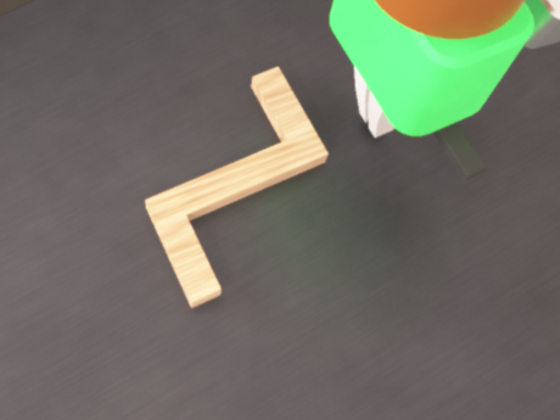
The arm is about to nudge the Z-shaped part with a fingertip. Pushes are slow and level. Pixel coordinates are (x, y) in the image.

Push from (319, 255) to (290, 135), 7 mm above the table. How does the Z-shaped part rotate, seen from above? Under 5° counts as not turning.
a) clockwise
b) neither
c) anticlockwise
c
